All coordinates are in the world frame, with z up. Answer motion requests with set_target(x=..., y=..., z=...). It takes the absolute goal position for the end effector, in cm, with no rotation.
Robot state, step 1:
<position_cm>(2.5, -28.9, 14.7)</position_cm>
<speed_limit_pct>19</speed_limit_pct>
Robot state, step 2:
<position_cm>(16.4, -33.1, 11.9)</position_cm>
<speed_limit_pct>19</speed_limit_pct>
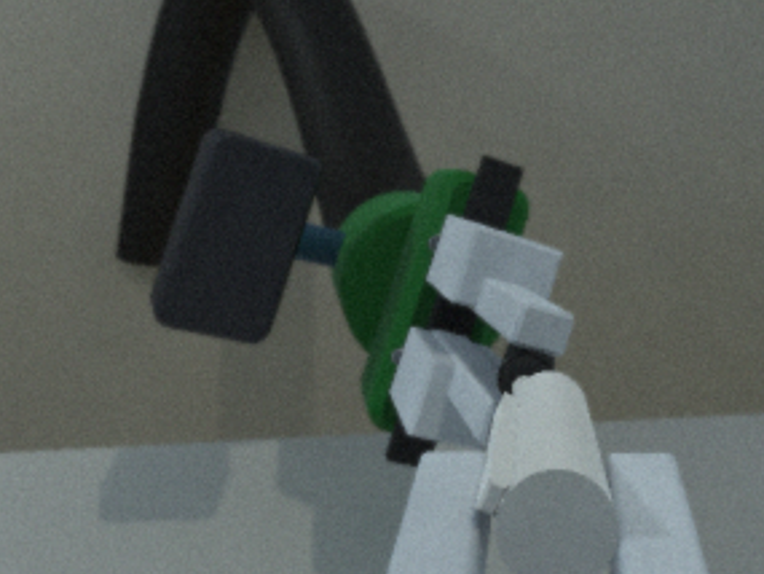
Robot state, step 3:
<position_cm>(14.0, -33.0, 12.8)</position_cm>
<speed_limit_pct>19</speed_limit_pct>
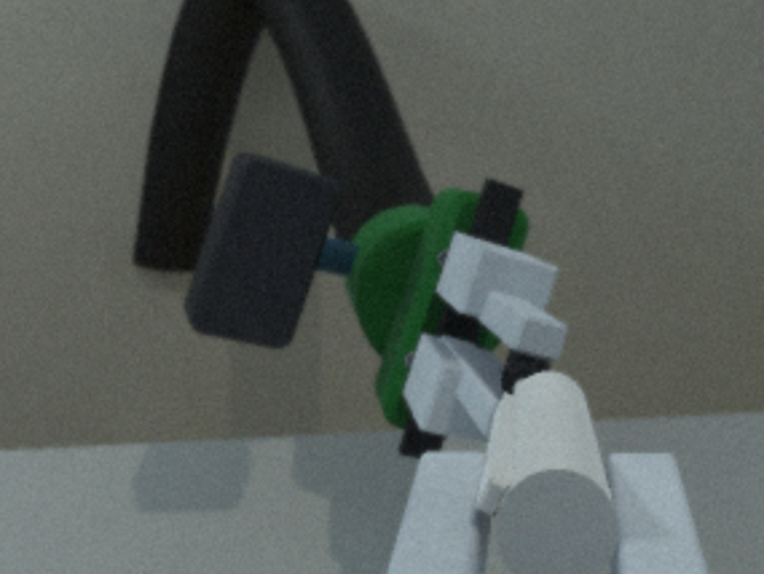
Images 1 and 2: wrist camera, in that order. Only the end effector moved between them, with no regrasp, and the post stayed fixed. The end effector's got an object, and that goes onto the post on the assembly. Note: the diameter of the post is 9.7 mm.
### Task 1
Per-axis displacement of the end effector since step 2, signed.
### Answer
(-2.4, 0.1, 0.9)
